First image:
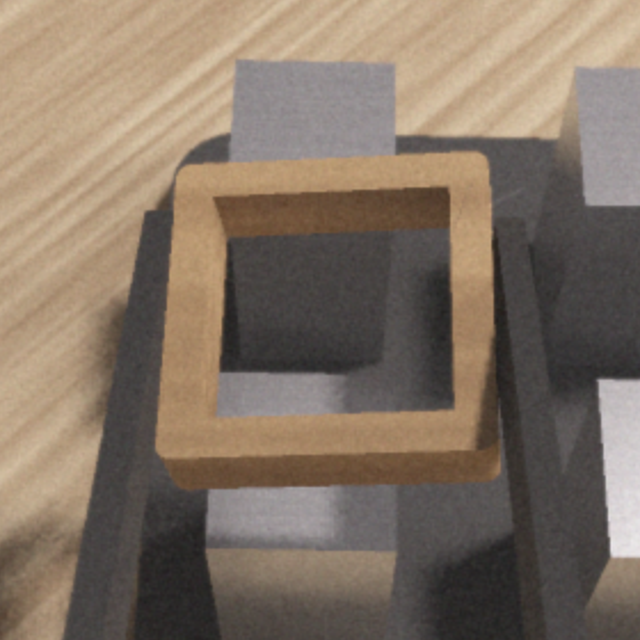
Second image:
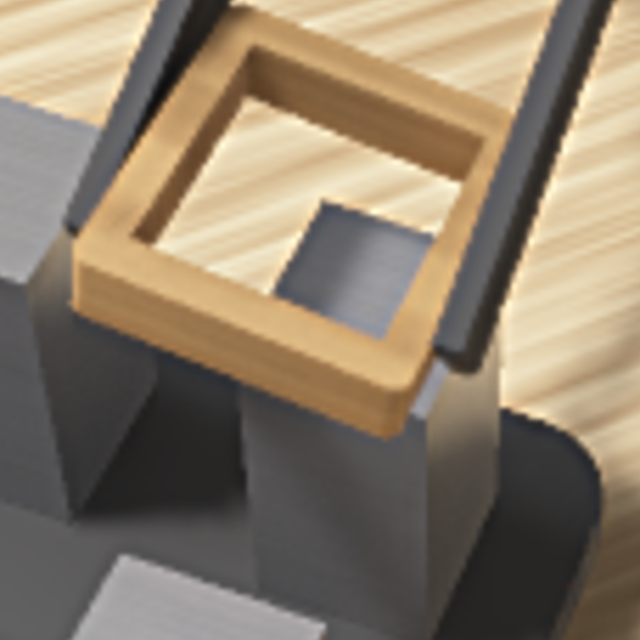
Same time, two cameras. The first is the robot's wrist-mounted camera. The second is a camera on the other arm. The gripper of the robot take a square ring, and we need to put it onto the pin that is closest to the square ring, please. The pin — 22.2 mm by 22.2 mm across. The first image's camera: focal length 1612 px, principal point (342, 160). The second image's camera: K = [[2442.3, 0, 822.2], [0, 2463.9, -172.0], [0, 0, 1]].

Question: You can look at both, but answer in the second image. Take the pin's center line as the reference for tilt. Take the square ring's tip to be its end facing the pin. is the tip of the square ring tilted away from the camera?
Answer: yes
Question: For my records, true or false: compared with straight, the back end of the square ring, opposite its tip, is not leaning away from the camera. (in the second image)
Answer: True
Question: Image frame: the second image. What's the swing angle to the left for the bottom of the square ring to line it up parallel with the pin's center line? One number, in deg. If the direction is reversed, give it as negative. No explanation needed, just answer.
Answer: -7
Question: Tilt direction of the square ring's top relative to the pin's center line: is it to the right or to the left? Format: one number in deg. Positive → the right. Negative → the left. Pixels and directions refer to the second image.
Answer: 7
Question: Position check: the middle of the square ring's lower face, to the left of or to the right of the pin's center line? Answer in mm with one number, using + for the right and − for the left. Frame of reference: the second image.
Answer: -6.5
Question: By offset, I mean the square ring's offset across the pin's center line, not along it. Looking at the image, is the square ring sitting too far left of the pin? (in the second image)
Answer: Yes
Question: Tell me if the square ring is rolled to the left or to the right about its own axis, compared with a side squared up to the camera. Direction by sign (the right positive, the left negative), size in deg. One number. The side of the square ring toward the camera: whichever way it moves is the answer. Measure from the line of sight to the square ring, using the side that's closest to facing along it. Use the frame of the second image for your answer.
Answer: -18
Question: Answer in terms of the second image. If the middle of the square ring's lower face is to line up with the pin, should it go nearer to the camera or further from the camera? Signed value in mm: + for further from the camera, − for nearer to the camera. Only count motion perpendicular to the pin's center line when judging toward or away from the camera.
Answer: 4.7
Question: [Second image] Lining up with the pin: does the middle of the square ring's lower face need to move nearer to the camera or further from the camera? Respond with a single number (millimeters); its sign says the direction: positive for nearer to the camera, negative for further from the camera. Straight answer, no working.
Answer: -4.7
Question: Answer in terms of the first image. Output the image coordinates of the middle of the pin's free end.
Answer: (303, 459)
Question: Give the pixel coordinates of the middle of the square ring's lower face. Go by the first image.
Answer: (337, 336)
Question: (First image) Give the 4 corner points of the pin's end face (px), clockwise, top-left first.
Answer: (216, 372), (396, 375), (396, 551), (205, 548)
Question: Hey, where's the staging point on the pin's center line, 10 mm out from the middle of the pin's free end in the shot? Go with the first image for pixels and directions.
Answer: (303, 427)
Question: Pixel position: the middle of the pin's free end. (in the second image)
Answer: (372, 304)
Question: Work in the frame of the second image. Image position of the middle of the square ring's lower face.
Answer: (307, 239)
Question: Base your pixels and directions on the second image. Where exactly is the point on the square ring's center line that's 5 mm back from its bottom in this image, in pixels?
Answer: (311, 211)
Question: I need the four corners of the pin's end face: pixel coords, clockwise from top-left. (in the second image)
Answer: (323, 198), (504, 257), (426, 418), (234, 354)
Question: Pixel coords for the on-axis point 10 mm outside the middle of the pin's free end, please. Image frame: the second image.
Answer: (371, 250)
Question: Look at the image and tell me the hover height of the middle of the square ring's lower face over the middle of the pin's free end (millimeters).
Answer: 19.2
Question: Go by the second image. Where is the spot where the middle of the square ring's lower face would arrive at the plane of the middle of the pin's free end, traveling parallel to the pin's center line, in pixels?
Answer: (313, 346)
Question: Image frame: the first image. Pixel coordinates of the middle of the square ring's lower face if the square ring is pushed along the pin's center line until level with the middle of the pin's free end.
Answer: (336, 404)
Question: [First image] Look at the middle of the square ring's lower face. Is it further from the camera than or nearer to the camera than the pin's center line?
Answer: Further
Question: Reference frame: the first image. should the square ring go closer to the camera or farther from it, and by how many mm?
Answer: closer to the camera, 7.0 mm
